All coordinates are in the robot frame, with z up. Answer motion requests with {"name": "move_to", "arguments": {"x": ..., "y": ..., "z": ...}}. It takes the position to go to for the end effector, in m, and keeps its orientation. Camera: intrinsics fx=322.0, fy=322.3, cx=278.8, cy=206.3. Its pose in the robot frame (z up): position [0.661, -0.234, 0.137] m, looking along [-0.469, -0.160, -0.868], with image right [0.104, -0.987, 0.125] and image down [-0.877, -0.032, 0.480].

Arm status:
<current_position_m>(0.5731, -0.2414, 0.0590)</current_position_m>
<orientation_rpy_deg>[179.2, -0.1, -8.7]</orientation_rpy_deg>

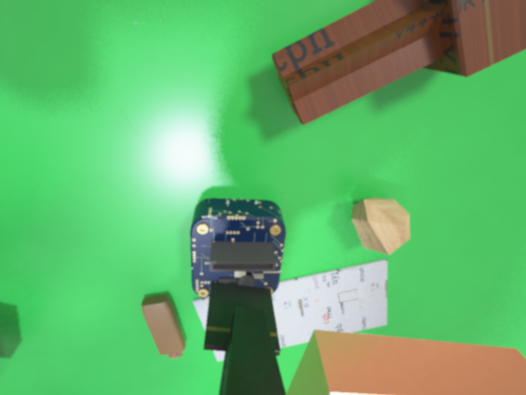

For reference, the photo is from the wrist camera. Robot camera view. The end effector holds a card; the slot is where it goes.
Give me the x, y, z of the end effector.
(0.5731, -0.2414, 0.0590)
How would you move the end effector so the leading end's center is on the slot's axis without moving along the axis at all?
{"name": "move_to", "arguments": {"x": 0.5778, "y": -0.2422, "z": 0.0590}}
